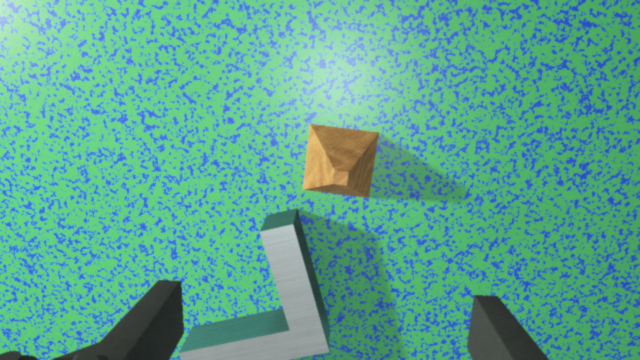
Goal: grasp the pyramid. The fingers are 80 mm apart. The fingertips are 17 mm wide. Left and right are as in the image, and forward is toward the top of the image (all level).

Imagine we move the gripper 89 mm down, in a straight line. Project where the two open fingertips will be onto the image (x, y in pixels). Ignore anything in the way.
[245, 205] and [414, 213]

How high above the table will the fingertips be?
14 mm

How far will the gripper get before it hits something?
All the way
